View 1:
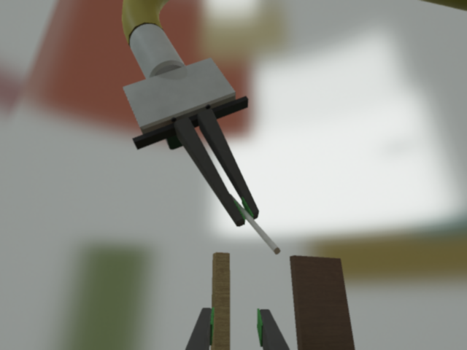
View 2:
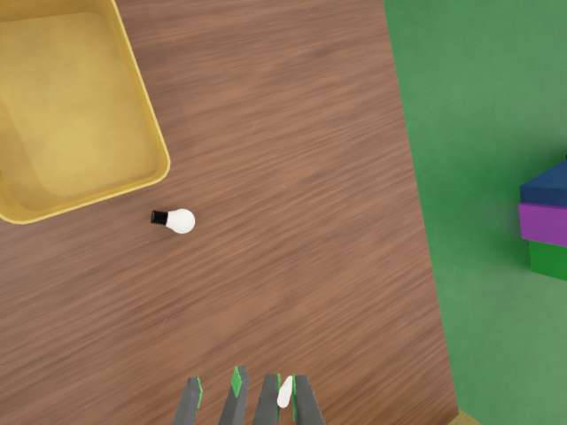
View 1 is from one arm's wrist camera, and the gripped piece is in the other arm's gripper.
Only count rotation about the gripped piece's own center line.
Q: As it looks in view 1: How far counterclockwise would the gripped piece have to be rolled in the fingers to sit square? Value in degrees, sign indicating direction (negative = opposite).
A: -14
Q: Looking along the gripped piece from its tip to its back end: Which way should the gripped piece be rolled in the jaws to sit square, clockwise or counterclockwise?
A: Clockwise
